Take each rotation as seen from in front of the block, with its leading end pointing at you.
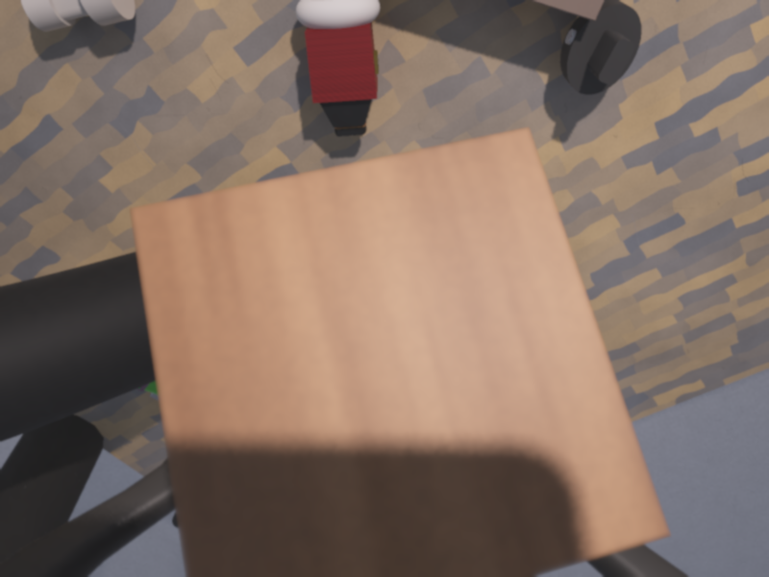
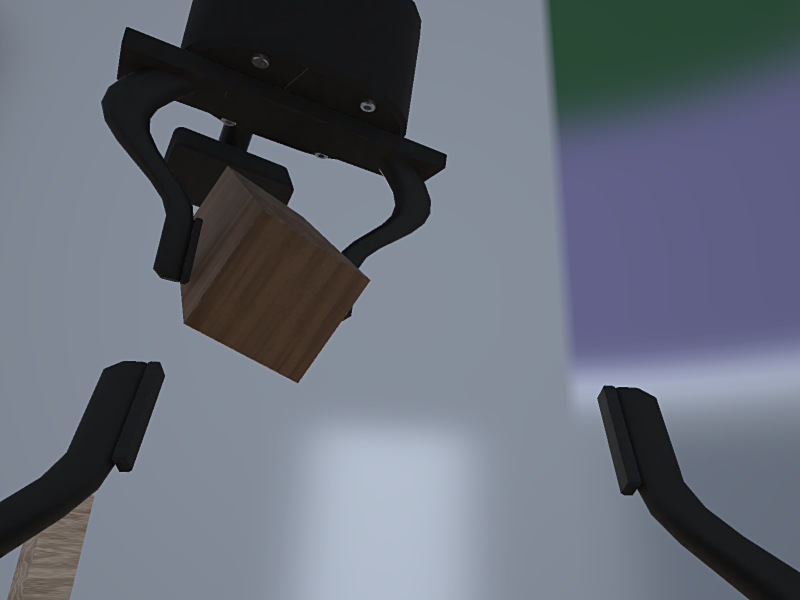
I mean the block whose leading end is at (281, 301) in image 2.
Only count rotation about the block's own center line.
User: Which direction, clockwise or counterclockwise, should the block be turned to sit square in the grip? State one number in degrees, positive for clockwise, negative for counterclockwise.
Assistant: -16.8
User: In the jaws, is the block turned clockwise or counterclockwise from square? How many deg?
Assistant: 16.8 degrees clockwise
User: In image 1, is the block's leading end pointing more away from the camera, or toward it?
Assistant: Away
